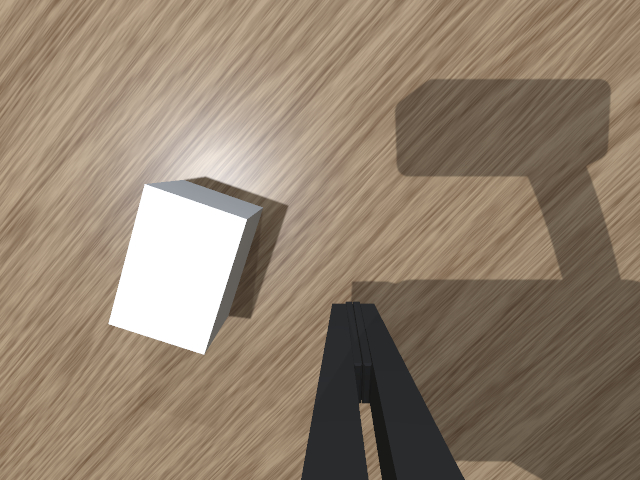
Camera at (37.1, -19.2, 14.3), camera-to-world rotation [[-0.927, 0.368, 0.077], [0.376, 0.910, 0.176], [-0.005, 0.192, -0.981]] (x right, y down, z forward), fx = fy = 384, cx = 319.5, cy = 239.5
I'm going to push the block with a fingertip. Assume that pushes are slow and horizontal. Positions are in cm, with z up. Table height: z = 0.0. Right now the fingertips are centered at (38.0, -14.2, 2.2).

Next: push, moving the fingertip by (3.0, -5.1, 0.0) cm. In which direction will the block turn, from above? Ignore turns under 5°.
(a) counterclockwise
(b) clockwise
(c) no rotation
a

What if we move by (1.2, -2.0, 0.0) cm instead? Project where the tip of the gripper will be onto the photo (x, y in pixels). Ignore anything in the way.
(295, 277)

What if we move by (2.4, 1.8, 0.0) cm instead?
(307, 387)

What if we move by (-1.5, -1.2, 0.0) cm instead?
(383, 267)
